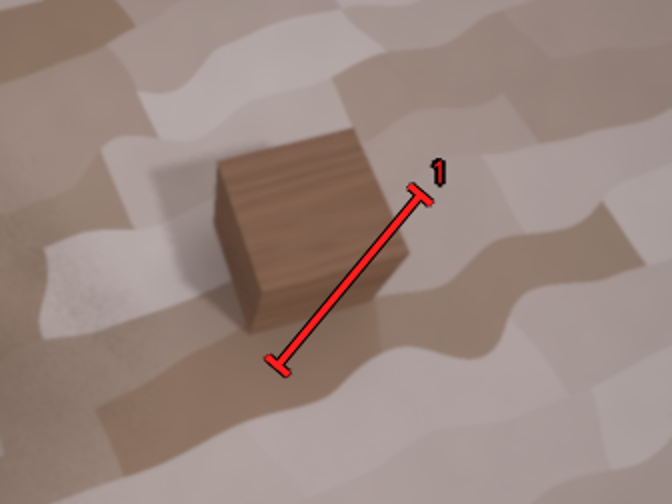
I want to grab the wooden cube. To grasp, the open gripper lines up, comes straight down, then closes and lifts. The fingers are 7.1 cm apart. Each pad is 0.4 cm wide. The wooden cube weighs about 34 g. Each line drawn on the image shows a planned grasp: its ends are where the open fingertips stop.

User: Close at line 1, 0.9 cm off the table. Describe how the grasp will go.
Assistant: It slips out as the fingers close.
